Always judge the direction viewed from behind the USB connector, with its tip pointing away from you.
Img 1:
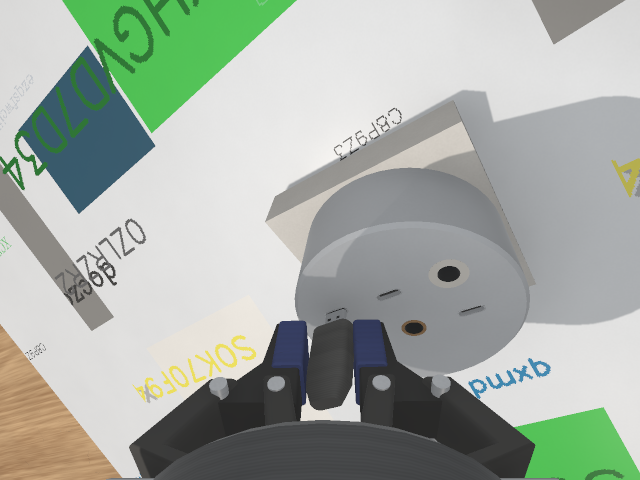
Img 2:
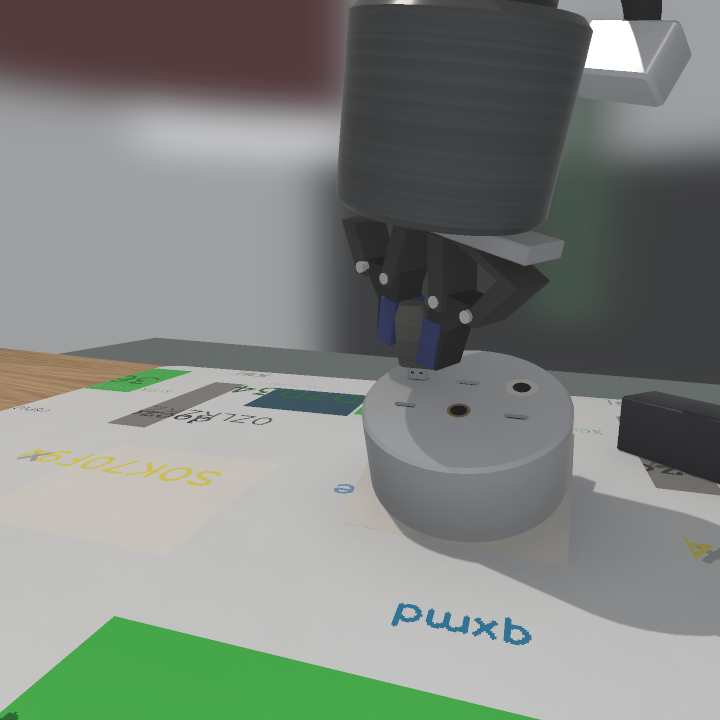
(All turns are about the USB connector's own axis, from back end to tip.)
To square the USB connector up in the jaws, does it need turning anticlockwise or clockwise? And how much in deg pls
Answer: Clockwise, 31°
